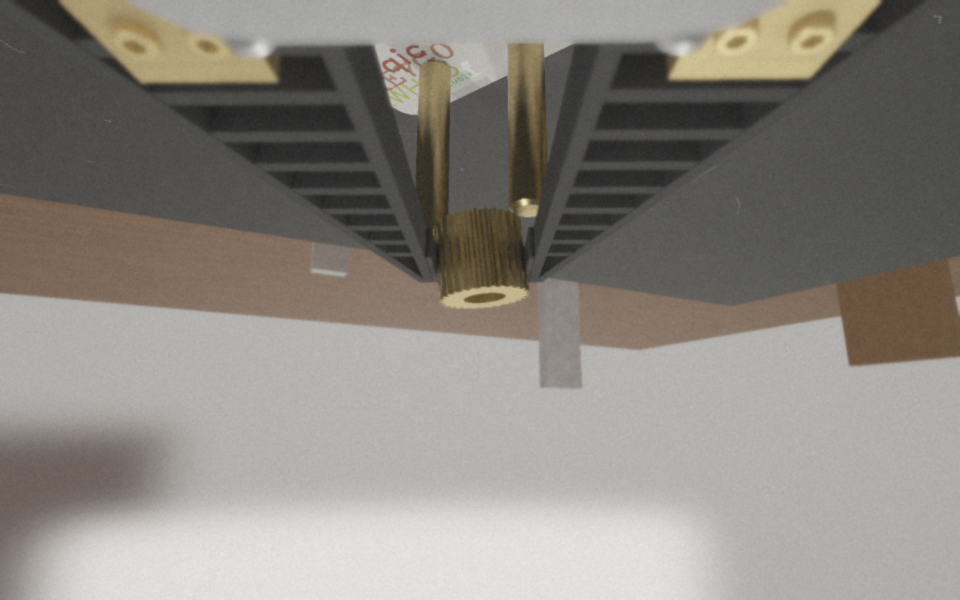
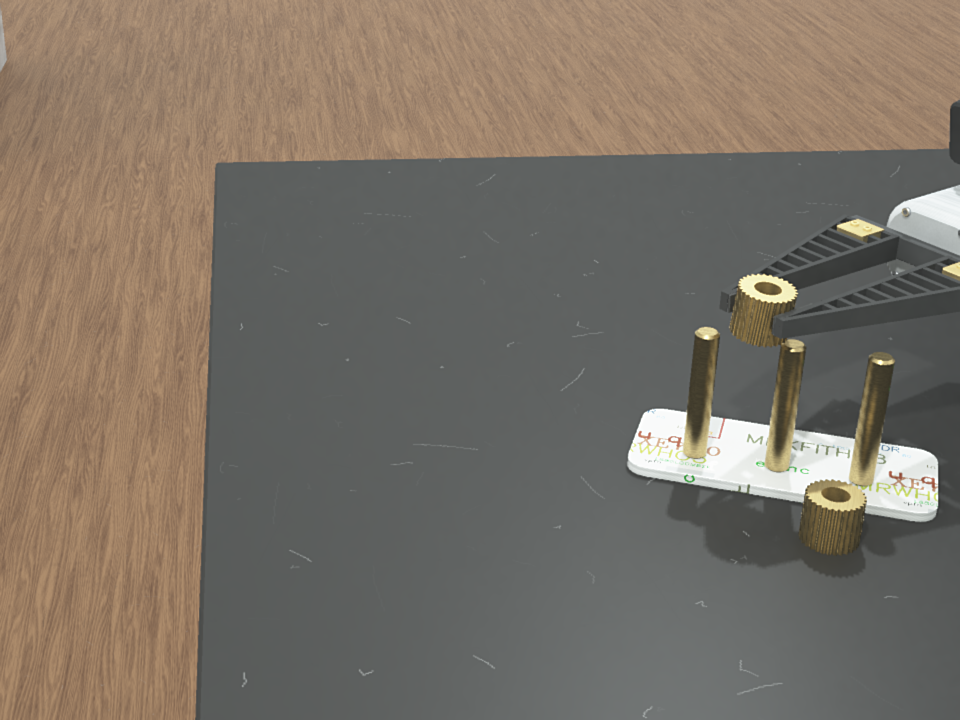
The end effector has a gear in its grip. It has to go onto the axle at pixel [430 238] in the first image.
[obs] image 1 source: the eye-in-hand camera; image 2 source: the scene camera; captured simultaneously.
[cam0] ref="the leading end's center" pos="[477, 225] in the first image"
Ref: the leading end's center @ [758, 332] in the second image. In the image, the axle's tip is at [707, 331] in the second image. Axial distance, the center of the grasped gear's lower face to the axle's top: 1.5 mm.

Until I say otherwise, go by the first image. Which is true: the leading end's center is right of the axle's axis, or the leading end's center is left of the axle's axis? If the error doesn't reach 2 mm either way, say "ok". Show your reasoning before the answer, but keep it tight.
Leading end at [477, 225], axle at [430, 238]
Gap along the axis ≈ 1.5 mm
Pushed straight on, it lands at [477, 220]
Its miss has a component of 45.8 px right
Scale that way ≈ 3.12 px/mm
Offset = 45.8 / 3.12 = 14.7 mm
Answer: right
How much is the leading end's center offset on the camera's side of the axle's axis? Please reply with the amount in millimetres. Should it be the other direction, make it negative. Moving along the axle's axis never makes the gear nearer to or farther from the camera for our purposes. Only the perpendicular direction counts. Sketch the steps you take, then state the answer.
The first image: leading end at [477, 225], axle at [430, 238]
The second image: leading end at [758, 332], axle at [707, 331]
Let g be the gap along the axis, d the offset away from the first image's camera, and s the offset to the right in the first image
s ≈ 14.7 mm
In the first image it looks -4.7 mm out along the axis: 0.94 g + 0.34 d - 0.01 s = -4.7
In the second image it looks 22.8 mm across the axis (right is positive): -0.72 d + 0.69 s = 22.8
Solving: g = 1.5 mm, d = -17.6 mm
Answer: +17.6
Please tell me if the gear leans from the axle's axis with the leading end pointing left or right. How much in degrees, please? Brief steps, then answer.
Leading end at [477, 225]
20 mm back along its center line: [483, 288]
If it were straight, that would be at [476, 288]
The difference has a component of 6.9 px right
At about 3.37 px/mm, that's 6.9 / 3.37 = 2.0 mm
Its rear end leans asin(2.0 / 20) = 6° that way, so its leading end points left
Answer: left, 6 degrees
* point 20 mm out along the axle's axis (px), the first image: [429, 296]
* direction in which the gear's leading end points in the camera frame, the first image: [-0.10, -0.97, 0.23]
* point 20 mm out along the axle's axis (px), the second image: [712, 291]
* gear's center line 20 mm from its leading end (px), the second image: [766, 294]
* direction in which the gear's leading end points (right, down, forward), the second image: [-0.09, 0.85, 0.52]
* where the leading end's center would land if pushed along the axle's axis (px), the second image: [758, 335]
